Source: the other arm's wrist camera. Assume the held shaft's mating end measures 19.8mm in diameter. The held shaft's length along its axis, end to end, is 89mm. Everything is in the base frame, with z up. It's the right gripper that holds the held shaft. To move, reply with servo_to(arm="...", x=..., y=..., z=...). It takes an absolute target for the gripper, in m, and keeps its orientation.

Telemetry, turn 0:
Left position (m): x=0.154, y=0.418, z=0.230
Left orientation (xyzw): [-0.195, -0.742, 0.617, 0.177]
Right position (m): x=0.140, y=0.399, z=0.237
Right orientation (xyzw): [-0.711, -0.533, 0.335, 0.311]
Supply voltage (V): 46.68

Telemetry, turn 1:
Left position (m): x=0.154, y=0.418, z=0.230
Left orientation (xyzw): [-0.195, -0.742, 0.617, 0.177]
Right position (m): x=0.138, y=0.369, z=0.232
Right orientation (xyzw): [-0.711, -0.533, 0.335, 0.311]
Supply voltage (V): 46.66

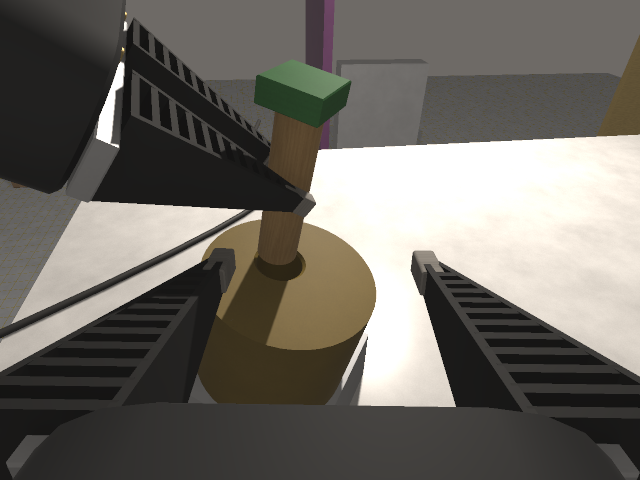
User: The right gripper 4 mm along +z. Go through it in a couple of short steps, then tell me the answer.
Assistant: Now at x=0.138, y=0.369, z=0.232
Move by x=0.000, y=0.000, z=0.004
x: 0.138 + 0.000 = 0.138
y: 0.369 + 0.000 = 0.369
z: 0.232 + 0.004 = 0.236
Answer: servo_to(arm="right", x=0.138, y=0.369, z=0.236)
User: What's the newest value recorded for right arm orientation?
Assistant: [-0.711, -0.533, 0.335, 0.311]
